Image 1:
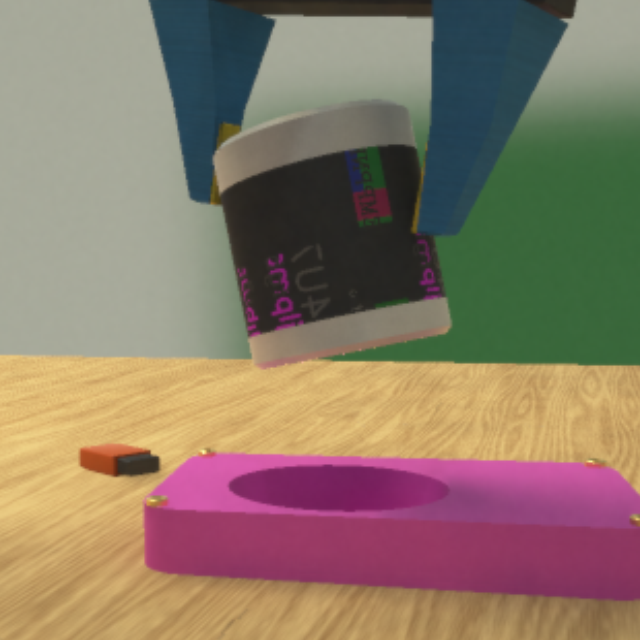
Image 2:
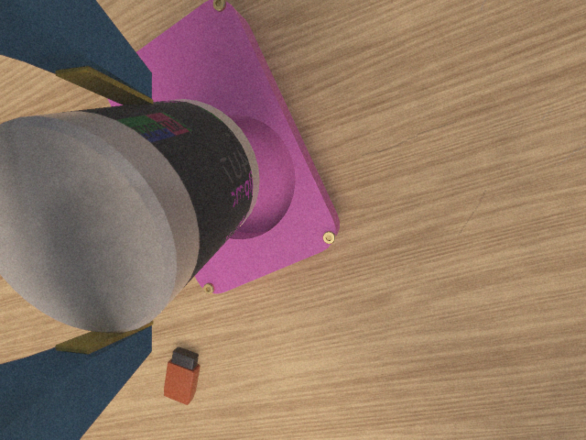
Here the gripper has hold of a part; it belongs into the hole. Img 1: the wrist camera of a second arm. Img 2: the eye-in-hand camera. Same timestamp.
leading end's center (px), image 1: (351, 351)
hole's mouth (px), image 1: (336, 485)
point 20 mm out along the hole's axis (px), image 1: (336, 421)
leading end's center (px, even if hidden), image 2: (194, 172)
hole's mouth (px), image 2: (235, 179)
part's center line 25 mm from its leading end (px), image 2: (160, 190)
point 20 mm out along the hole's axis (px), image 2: (218, 181)
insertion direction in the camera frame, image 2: [0.24, -0.16, 0.96]
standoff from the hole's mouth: 41.2 mm
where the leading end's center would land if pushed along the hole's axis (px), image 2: (234, 169)
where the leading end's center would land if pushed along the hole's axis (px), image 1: (351, 487)
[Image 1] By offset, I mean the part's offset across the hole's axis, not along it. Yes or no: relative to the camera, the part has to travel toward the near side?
No
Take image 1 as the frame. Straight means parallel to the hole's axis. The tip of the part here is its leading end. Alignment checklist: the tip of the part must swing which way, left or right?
left
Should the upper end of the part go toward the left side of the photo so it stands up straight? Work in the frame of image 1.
No
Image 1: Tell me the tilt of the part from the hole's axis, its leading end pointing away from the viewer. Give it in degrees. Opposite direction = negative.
-5
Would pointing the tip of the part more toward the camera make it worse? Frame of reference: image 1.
Yes
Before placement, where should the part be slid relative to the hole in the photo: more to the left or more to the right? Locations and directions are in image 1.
It should be slid more to the left.
